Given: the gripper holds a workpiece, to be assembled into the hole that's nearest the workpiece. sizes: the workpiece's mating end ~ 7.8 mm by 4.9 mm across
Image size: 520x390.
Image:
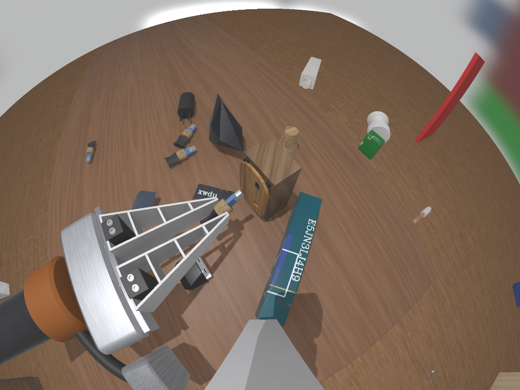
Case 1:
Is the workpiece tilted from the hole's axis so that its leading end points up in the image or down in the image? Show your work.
Leading end at (241, 192)
30 mm back along its center line: (216, 214)
If it were straight, that would be at (212, 210)
The difference has a component of 5.5 px down in the image
At about 1.18 px/mm, that's 5.5 / 1.18 = 4.7 mm
Its tail end leans asin(4.7 / 30) = 9° that way, so its leading end points up in the image
Answer: up

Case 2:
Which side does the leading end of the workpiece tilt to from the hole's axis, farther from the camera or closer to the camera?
closer

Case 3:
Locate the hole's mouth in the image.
(257, 186)

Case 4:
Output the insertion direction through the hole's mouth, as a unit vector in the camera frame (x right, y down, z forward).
[0.79, -0.51, 0.33]

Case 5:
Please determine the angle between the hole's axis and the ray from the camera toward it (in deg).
70°

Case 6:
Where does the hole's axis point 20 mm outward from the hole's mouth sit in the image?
(238, 198)

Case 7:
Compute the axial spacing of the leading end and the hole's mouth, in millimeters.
13.9 mm

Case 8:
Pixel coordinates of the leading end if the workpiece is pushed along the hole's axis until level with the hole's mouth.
(254, 184)
